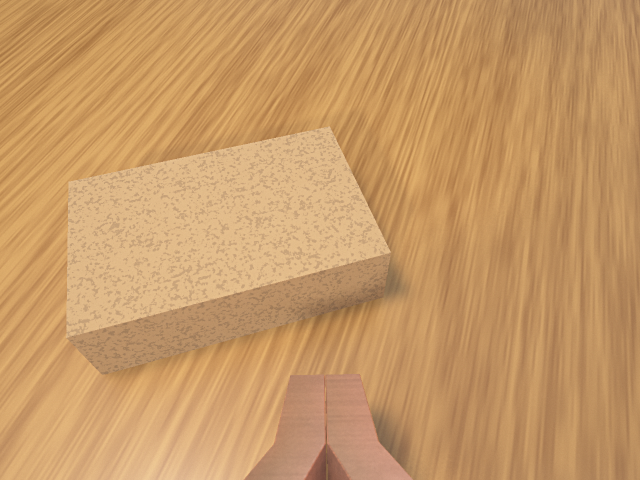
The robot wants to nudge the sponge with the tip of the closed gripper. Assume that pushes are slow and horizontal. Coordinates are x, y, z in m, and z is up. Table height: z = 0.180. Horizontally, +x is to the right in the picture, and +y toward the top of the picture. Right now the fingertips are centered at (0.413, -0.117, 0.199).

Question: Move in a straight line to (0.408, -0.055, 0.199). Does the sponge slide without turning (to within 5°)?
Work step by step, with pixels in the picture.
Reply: The push goes from (325, 406) to (311, 223).
In the picture, it goes mostly up.
The center of mass is at (226, 239). Projected to the push's height, it's at (223, 229).
The push's line passes right of the center of mass.
Pushing up, right of the center of mass, turns it counterclockwise.
Answer: No.
